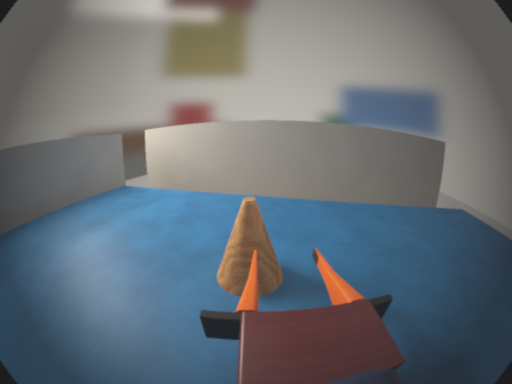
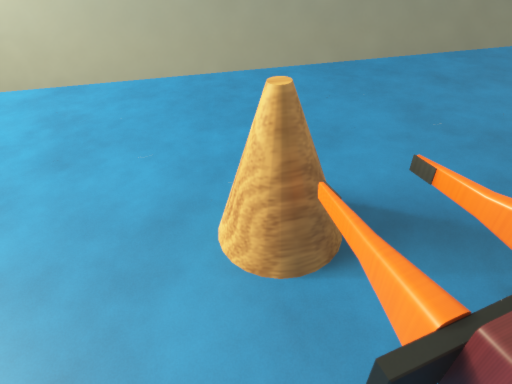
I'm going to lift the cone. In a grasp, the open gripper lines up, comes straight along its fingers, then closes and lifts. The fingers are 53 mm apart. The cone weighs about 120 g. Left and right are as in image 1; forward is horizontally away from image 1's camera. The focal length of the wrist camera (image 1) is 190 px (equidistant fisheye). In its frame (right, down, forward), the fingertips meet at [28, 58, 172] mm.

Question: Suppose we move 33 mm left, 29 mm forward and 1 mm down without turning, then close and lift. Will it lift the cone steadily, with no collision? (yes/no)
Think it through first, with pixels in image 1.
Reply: Open fingertips: [226, 238] and [275, 239]
Their height above the table: 53 mm
Way in: clear.
The fingers overlap it by 20 mm from their tips.
Width at the pads: 45 mm
Once gripped, the pads press on it about 25° from head-on.
Weight: about 120 g
Center of mass: [249, 255]
The pads can hold that.
Answer: yes
